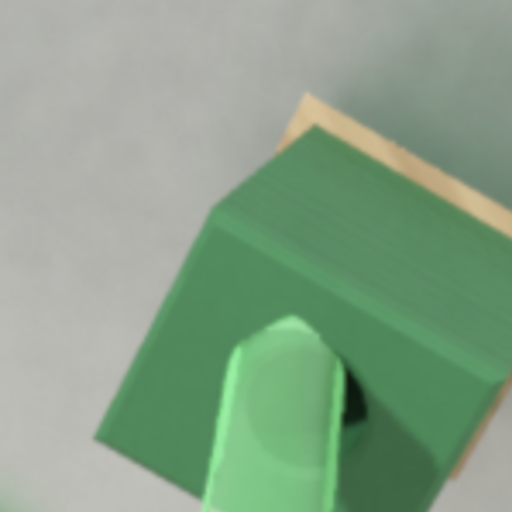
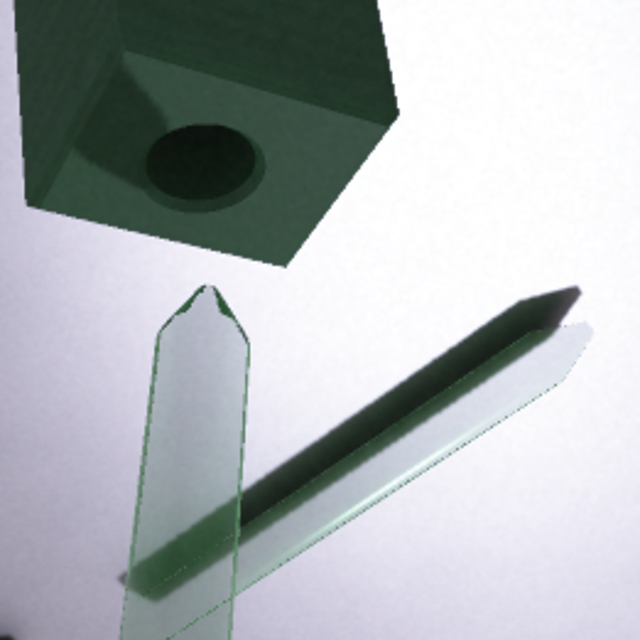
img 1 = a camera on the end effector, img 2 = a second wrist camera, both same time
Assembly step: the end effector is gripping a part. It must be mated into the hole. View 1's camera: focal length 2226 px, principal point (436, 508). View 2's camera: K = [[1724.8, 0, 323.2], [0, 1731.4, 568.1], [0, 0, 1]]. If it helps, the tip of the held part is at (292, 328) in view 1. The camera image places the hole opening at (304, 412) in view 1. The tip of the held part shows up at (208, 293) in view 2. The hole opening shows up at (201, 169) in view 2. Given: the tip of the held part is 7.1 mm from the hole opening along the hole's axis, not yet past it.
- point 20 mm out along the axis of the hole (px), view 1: (248, 490)
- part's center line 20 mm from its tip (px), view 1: (273, 466)
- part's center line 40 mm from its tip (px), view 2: (177, 619)
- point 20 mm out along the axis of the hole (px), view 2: (223, 348)
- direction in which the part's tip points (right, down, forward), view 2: [0.01, -0.74, 0.67]
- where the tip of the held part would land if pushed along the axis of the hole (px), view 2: (200, 233)
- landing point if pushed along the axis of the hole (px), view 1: (310, 306)
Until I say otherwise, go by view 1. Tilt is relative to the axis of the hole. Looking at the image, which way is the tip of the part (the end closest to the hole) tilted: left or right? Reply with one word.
left
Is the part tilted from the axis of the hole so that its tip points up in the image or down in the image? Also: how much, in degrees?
up, 14°
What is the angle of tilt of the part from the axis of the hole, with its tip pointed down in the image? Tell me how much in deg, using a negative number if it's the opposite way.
-14
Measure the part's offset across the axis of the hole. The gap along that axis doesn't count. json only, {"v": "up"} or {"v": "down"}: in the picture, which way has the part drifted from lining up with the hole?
{"v": "up"}
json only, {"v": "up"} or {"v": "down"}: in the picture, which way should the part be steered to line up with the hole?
{"v": "down"}
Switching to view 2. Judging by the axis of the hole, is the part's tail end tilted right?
no
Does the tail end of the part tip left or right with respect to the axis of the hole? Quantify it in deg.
left, 8°
